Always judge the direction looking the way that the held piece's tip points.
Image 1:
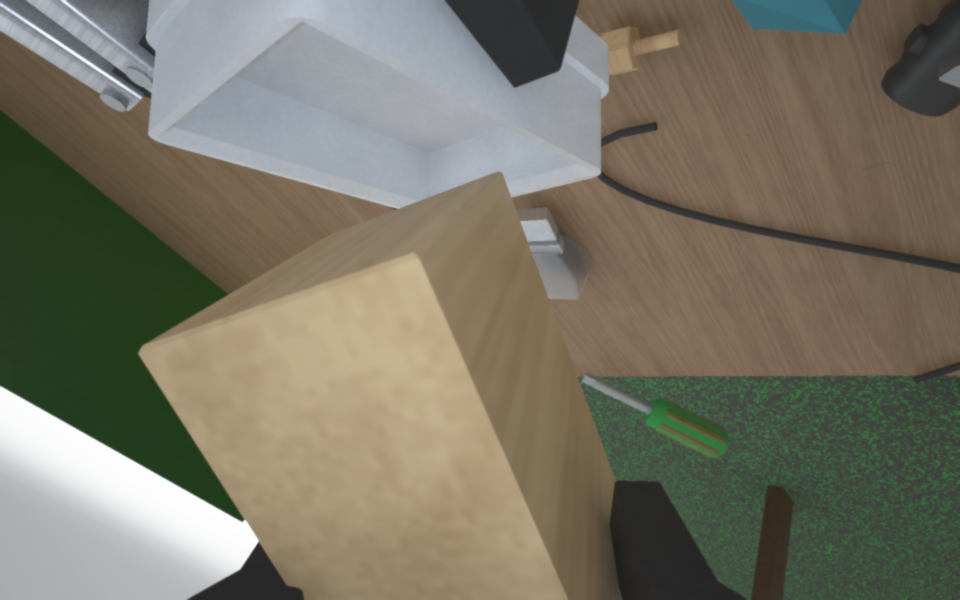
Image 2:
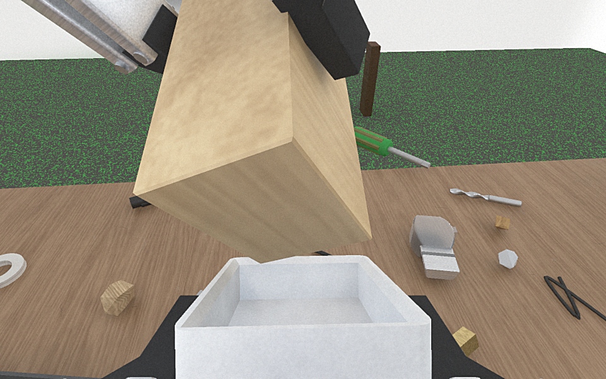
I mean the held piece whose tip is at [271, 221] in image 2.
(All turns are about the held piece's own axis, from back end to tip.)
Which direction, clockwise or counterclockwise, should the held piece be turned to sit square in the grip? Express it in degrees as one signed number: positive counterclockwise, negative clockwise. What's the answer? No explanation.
-11
